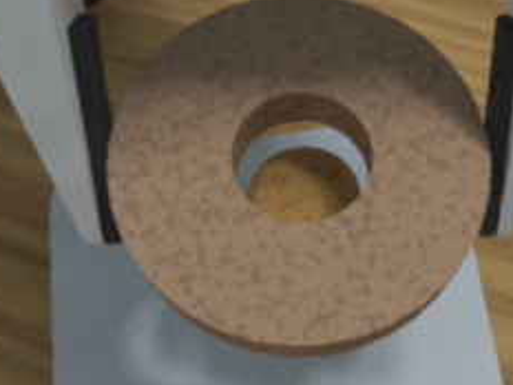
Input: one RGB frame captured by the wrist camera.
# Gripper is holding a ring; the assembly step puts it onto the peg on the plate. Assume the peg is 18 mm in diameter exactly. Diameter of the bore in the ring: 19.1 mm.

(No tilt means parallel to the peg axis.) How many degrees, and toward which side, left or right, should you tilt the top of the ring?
6 degrees, left
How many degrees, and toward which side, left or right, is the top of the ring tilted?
6 degrees, right
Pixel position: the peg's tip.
(301, 195)
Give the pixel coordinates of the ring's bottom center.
(302, 180)
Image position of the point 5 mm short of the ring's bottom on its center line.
(302, 166)
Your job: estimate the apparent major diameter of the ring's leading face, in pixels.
354 px
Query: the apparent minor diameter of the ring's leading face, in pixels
327 px
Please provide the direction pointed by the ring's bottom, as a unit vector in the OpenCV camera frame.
[-0.07, 0.34, 0.94]
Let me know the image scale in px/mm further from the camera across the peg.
6.1
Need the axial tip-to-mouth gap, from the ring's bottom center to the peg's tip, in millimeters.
5.8 mm
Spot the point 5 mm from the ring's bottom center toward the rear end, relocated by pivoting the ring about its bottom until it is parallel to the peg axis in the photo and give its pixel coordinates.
(298, 166)
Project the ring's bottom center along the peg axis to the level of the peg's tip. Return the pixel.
(307, 194)
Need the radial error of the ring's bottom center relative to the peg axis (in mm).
0.9 mm
